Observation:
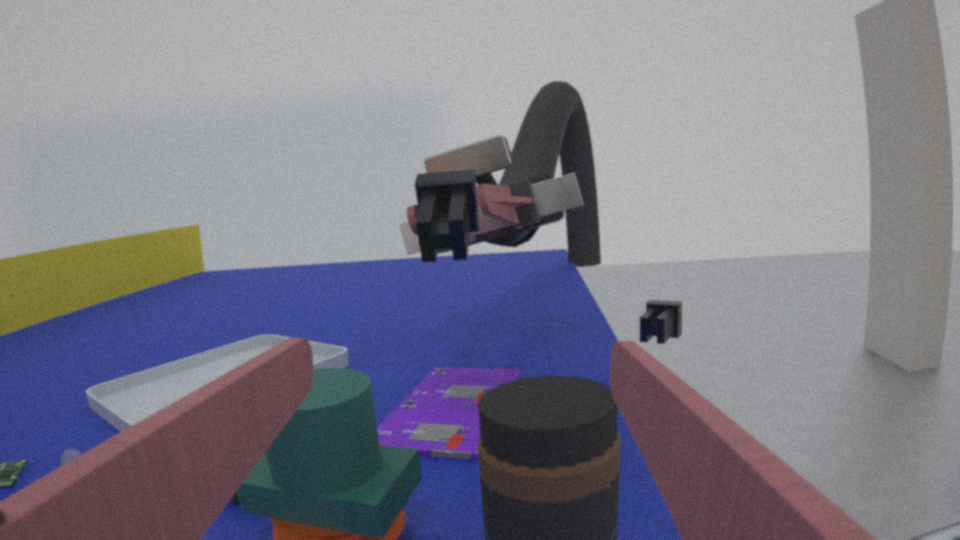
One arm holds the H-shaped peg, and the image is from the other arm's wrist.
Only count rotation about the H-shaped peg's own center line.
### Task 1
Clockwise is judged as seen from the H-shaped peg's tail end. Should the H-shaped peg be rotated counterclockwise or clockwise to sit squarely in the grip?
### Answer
clockwise

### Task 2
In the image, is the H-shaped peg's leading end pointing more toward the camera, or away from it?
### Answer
toward
